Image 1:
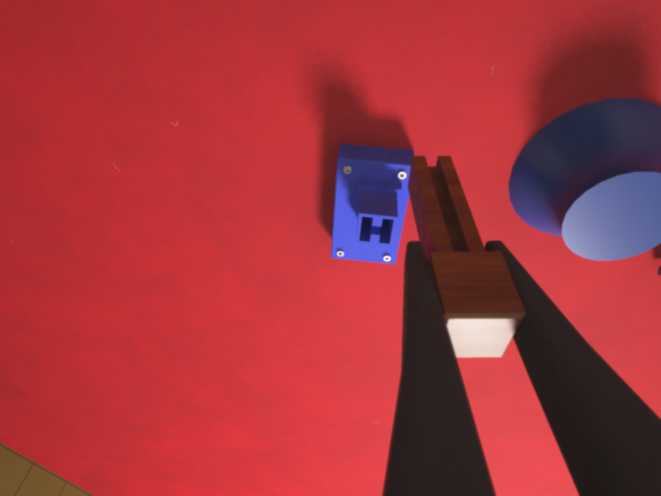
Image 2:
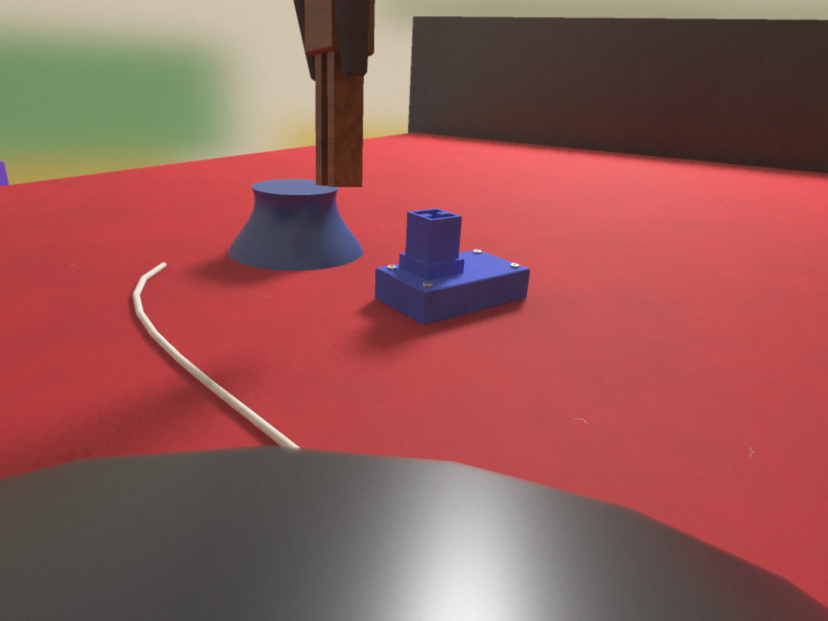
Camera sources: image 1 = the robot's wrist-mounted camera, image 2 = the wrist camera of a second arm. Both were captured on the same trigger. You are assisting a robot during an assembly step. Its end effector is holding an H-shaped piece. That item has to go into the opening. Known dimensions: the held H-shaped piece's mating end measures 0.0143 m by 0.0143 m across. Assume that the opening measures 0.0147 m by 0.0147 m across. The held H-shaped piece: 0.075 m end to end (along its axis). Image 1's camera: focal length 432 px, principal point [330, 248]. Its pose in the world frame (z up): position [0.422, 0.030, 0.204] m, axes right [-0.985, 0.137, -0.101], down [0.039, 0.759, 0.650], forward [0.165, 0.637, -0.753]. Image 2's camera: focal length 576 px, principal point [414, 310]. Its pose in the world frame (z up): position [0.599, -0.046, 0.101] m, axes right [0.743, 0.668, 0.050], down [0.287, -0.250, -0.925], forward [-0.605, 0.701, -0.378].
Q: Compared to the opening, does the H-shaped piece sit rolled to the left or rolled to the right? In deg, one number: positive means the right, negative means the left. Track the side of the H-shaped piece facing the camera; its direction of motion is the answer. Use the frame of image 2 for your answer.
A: 2.5
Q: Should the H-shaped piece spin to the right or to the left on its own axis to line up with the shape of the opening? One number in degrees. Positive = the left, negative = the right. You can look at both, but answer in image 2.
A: 2.5
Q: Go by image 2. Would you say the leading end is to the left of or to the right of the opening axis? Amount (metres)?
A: Left, 0.043 m
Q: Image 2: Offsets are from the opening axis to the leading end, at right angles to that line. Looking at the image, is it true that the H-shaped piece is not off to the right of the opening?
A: Yes
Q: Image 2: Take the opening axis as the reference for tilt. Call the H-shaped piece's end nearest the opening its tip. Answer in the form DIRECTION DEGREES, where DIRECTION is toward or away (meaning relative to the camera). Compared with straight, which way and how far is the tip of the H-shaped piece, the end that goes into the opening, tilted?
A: toward 7.5
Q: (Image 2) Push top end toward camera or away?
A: toward
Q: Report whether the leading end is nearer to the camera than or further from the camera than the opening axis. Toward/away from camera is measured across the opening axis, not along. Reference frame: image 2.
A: Nearer
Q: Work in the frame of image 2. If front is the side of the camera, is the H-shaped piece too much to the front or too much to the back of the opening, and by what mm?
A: Too much to the front, 11 mm.
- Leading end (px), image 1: [428, 171]
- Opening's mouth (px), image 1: [376, 230]
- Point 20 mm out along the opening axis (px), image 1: [375, 258]
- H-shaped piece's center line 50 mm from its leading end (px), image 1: [456, 268]
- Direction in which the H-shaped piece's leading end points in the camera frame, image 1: [-0.01, -0.71, 0.71]
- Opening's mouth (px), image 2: [434, 214]
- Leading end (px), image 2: [339, 186]
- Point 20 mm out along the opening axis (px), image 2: [437, 169]
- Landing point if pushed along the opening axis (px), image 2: [338, 215]
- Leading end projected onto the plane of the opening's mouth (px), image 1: [426, 155]
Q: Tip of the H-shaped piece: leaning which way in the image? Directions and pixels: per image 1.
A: Left
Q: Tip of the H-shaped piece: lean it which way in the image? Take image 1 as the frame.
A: Right
